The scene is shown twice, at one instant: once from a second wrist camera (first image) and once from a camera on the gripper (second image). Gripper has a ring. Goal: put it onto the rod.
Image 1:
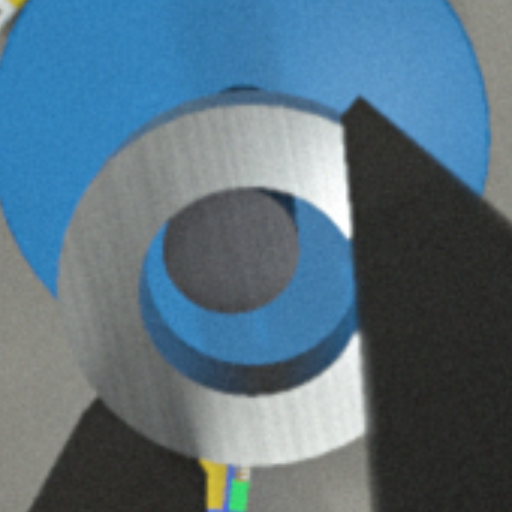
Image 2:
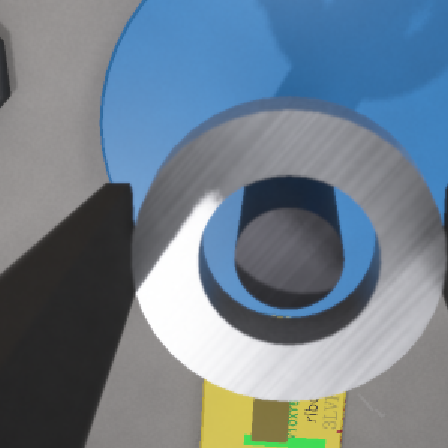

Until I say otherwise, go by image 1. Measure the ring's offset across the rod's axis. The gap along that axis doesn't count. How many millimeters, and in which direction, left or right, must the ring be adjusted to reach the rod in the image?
2.7 mm, left

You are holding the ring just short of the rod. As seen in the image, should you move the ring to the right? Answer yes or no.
No

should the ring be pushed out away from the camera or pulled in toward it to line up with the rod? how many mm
pulled in toward the camera, 1.8 mm

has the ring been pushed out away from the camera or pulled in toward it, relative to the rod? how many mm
pushed out away from the camera, 1.8 mm
